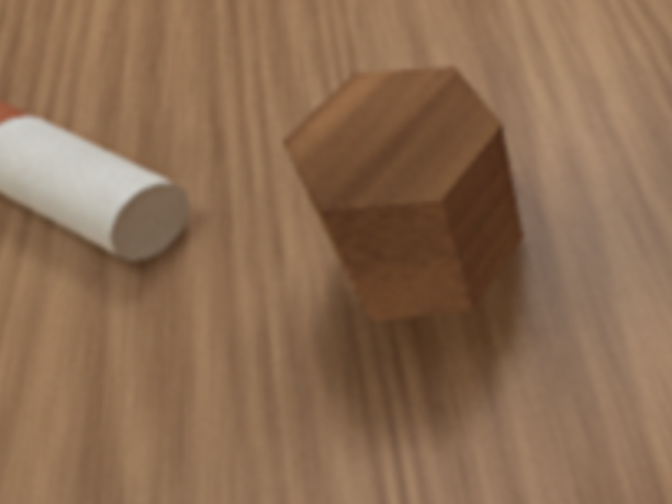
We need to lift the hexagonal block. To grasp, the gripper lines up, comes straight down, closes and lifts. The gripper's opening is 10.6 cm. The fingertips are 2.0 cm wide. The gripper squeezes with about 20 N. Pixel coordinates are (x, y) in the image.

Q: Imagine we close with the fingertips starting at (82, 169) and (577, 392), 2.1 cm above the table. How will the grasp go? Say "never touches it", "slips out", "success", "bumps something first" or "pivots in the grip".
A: slips out
